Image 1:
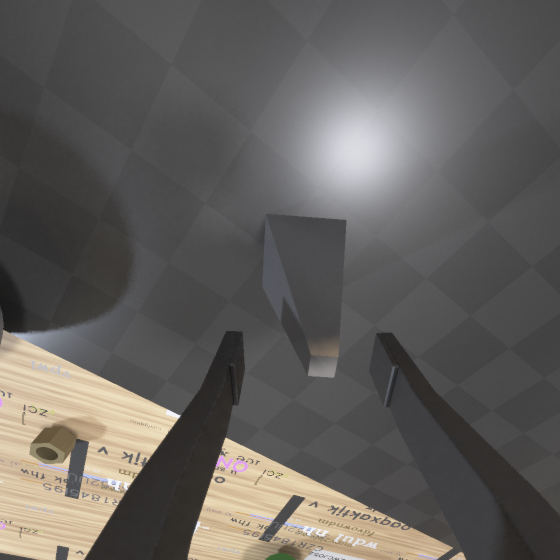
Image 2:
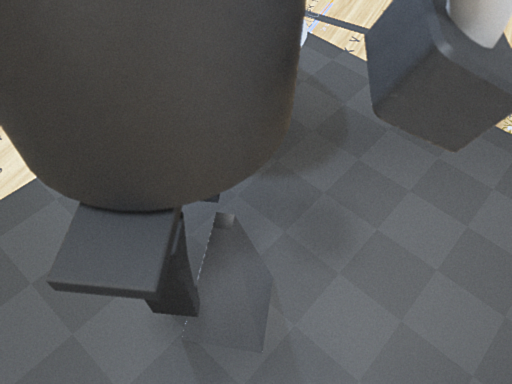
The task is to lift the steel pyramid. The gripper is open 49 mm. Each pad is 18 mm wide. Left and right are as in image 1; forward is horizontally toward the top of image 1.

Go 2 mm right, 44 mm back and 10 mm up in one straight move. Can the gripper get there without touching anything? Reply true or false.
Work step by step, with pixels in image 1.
Path of the gripper's tip: [307, 351] to [309, 450]
Height above the table: 65 mm to 74 mm
Nothing is in the way.
Answer: true
